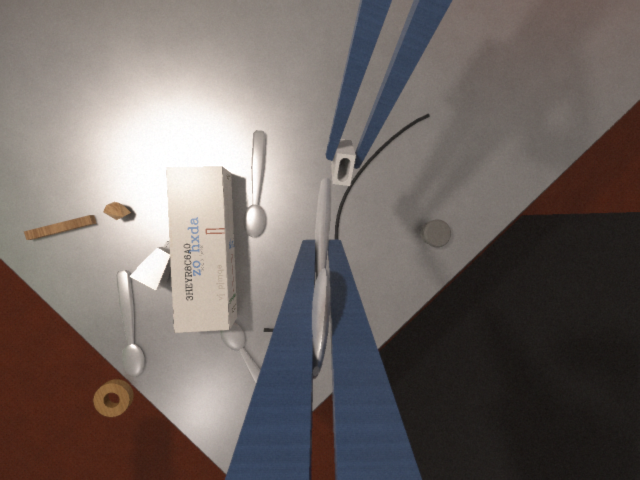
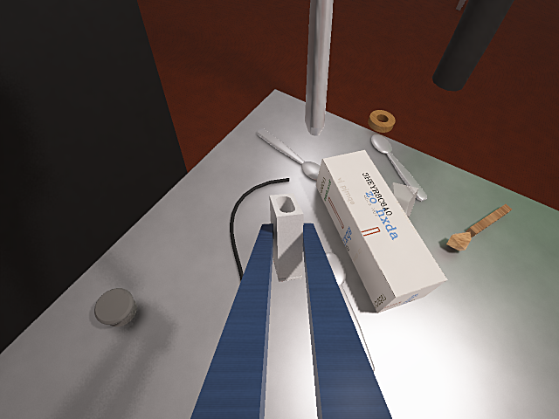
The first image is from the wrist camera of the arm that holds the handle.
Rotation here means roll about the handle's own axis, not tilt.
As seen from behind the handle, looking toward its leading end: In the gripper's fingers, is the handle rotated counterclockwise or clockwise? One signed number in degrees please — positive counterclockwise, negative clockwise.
-10
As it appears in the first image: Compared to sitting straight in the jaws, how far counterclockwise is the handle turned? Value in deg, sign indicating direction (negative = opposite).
-10
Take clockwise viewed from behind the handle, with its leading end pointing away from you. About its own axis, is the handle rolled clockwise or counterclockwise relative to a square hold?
clockwise
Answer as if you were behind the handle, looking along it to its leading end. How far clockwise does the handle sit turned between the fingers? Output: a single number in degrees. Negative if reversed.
10
